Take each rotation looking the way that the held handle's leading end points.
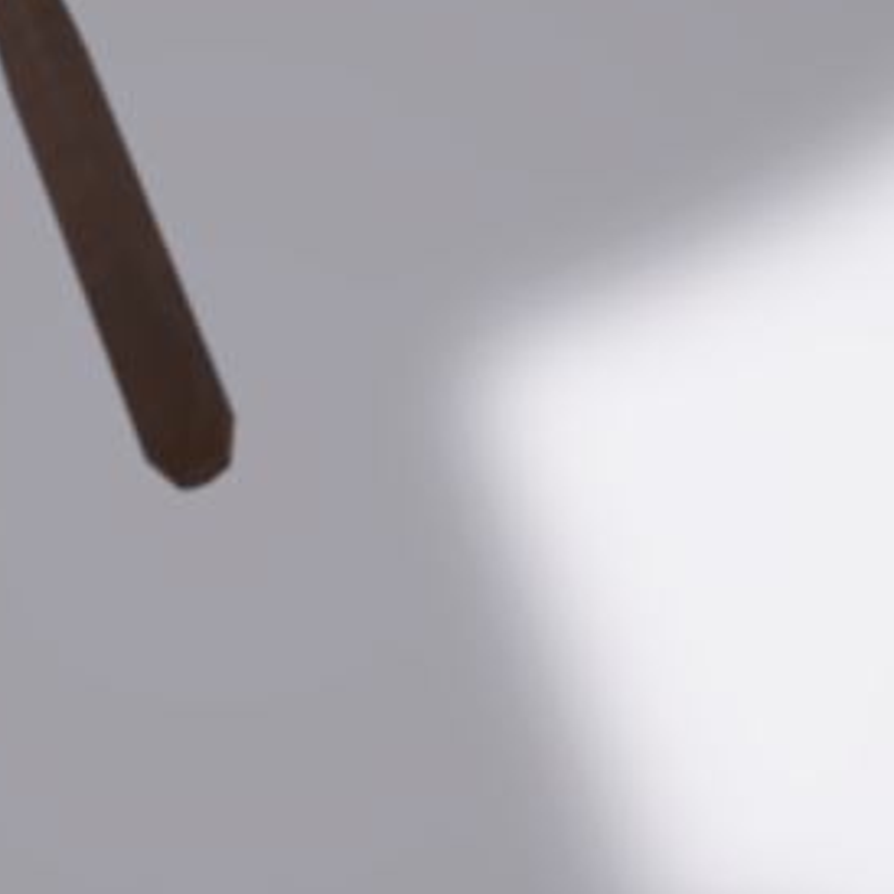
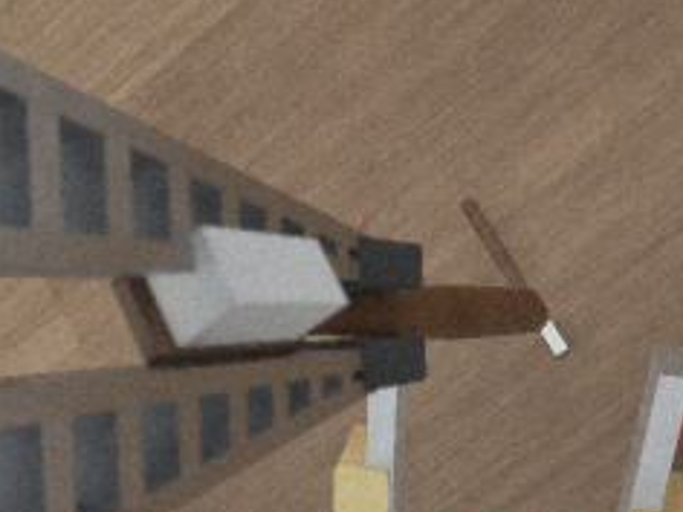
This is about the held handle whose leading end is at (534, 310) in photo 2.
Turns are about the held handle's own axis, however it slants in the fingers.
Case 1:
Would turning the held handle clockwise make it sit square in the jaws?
Yes
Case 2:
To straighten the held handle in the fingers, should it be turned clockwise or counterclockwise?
Clockwise
